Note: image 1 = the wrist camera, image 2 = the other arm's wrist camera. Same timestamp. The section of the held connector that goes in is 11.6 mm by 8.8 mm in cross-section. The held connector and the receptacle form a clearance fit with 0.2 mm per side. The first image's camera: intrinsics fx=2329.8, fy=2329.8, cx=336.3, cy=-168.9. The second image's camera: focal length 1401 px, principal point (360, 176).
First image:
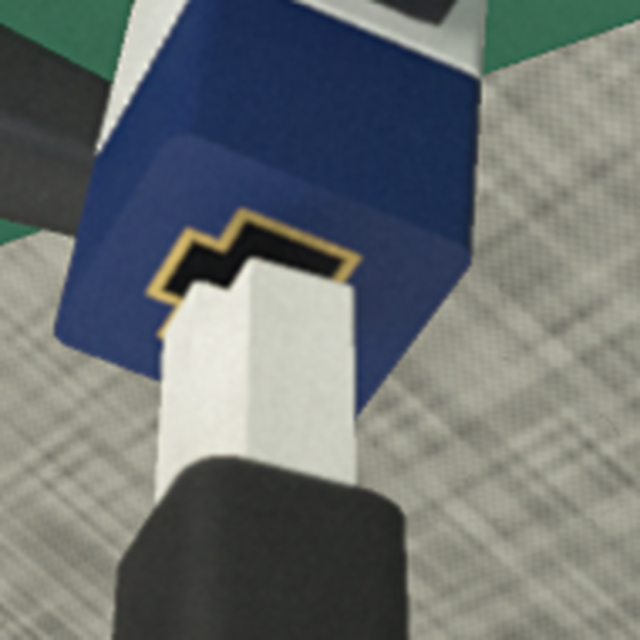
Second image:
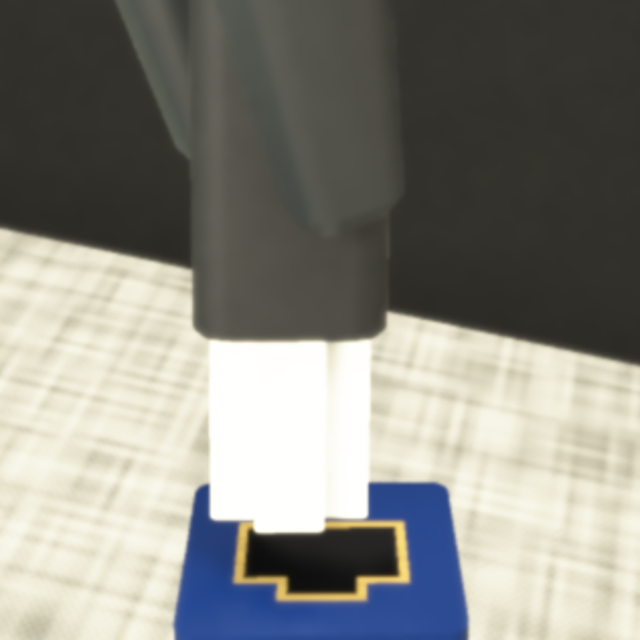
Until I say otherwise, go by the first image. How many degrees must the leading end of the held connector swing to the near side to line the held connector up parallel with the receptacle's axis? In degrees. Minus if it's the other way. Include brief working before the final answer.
If it were straight, the held connector would be seen about 48° from end-on
It's seen about 51° from end-on
Its tail end leans 51 - 48 = 3° to the far side, so its leading end points to the near side
Answer: -3
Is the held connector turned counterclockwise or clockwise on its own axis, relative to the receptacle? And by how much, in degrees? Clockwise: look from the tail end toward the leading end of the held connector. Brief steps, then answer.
Across its leading end, its midline runs from (197, 308) to (329, 345)
Matched to the receptacle, that would run from (198, 307) to (328, 346)
So it's rolled about 1° counterclockwise
Answer: counterclockwise, 1°
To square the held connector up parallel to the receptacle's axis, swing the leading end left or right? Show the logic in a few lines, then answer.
Leading end at (264, 327)
20 mm back along its center line: (258, 616)
If it were straight, that would be at (222, 603)
The difference has a component of 37.8 px right
At about 18.32 px/mm, that's 37.8 / 18.32 = 2.1 mm
Its tail end leans asin(2.1 / 20) = 6° that way, so its leading end points left
Answer: right
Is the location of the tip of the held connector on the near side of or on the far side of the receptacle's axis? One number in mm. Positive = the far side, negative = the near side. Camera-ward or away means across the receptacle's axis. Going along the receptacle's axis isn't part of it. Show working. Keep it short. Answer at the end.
The first image: leading end at (264, 327), receptacle at (257, 296)
The second image: leading end at (289, 500), receptacle at (321, 551)
Let g be the gap along the axis, d the offset away from the first image's camera, and s the offset to the right in the first image
s ≈ 0.7 mm
In the first image it looks 1.8 mm out along the axis: 0.73 g + 0.68 d = 1.8
In the second image it looks -2.5 mm across the axis (right is positive): 0.95 d - 0.31 s = -2.5
Solving: g = 4.7 mm, d = -2.4 mm
Answer: -2.4
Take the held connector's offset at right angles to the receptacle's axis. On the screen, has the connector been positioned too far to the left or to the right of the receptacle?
It has been positioned too far to the right.
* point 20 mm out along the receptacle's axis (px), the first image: (216, 558)
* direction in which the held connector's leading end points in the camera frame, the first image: [-0.01, -0.62, 0.78]
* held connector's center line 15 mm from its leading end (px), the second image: (290, 315)
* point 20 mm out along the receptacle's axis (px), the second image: (322, 318)
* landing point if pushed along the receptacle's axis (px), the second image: (289, 552)
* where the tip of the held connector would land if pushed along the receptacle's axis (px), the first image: (272, 272)
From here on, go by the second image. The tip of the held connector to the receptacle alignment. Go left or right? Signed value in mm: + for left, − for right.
-2.5
